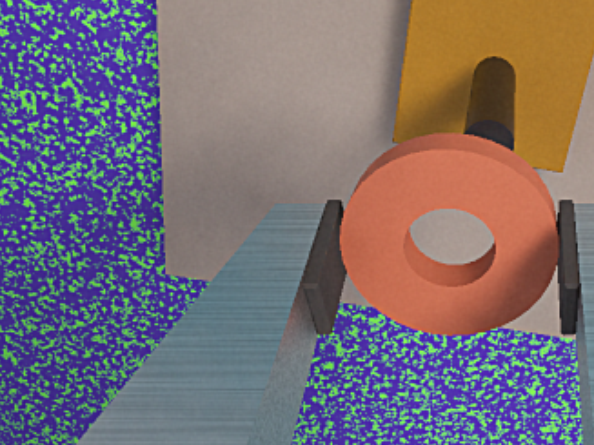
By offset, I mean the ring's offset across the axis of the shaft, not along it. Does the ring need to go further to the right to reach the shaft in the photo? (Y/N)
Y
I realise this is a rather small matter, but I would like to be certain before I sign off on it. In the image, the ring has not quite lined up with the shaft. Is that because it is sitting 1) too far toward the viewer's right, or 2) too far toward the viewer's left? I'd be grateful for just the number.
2
